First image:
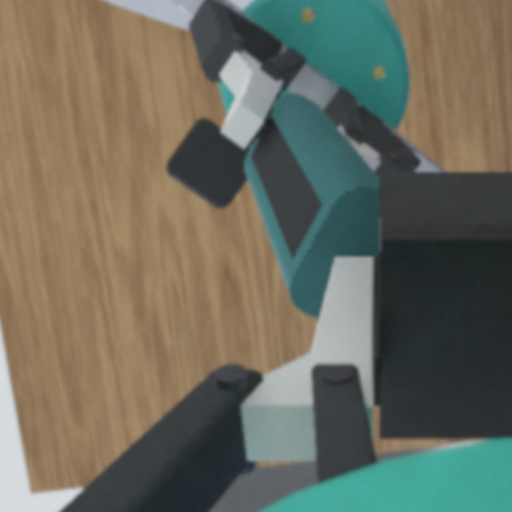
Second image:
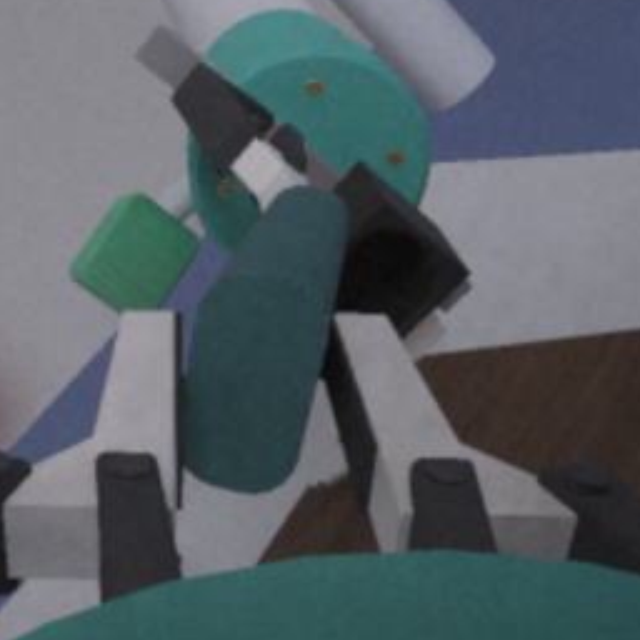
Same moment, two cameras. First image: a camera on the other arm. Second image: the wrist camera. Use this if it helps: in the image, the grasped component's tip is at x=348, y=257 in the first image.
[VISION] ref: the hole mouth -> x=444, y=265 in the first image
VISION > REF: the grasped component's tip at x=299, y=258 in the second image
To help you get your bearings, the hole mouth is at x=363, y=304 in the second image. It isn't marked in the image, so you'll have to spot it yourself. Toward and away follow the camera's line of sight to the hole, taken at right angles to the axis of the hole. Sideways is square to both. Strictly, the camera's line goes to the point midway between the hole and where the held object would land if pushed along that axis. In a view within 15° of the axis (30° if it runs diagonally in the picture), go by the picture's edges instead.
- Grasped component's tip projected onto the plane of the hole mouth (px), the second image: x=297, y=252
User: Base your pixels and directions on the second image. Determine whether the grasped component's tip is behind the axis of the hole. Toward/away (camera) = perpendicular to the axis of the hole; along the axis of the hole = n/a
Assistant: No
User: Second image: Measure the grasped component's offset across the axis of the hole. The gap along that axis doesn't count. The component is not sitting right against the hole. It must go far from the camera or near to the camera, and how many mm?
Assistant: Far from the camera, by 17 mm.
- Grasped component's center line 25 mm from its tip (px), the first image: x=323, y=214
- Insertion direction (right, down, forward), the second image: [0.02, -0.47, 0.88]
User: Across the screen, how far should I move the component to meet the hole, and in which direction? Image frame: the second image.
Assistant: 9 mm to the right
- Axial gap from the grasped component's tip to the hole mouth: 0.4 cm
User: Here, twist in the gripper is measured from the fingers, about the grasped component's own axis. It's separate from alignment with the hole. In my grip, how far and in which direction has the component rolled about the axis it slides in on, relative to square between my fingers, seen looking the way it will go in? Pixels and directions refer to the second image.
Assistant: 9° clockwise
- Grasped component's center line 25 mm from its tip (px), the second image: x=288, y=285
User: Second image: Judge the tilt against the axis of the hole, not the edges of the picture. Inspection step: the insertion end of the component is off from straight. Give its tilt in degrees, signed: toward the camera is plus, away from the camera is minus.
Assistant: -14°
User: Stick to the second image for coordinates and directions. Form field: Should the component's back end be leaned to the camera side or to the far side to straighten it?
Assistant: The back end should be leaned 14° to the far side.
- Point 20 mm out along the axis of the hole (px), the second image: x=380, y=344
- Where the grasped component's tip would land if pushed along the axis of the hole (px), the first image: x=347, y=264
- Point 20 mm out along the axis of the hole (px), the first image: x=437, y=227
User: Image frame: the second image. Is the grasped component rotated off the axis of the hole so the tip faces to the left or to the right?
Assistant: Right
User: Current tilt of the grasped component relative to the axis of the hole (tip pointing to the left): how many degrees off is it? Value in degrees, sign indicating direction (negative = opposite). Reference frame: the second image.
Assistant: -7
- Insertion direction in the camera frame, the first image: [0.00, 0.48, -0.88]
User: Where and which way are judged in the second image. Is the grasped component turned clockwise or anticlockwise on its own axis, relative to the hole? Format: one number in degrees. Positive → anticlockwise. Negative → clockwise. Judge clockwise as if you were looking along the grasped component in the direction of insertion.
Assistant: 30
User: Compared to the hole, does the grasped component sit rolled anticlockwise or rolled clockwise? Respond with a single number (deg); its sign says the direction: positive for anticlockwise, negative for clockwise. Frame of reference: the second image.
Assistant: 30
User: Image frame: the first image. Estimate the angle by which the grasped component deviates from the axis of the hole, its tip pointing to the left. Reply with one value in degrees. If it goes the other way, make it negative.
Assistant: -15
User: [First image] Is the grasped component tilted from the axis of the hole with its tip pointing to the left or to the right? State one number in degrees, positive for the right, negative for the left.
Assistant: 15
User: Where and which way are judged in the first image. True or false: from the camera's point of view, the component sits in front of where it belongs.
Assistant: True
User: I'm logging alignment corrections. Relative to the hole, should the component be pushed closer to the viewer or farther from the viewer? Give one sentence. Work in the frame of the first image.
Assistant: It should be pushed farther from the viewer.
